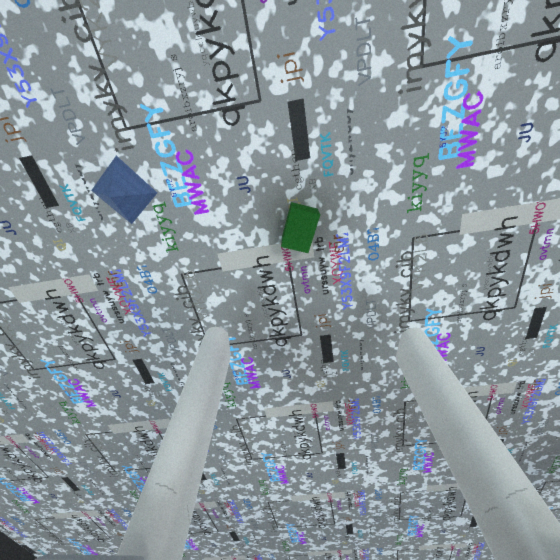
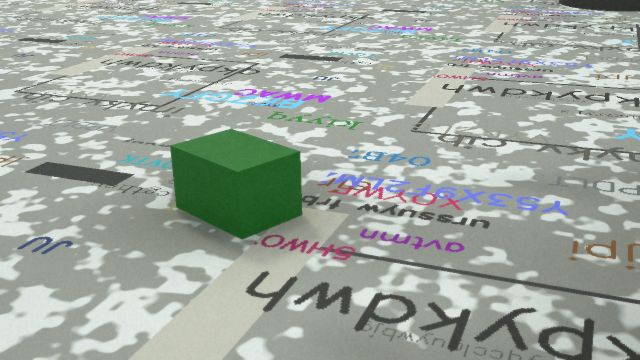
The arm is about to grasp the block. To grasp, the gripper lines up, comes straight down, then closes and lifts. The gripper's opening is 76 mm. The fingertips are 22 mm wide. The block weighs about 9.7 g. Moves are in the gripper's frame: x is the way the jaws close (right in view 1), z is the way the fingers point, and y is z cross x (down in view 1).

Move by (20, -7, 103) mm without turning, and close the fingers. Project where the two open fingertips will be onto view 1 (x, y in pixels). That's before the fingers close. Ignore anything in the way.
(278, 248) and (376, 248)

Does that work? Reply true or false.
false
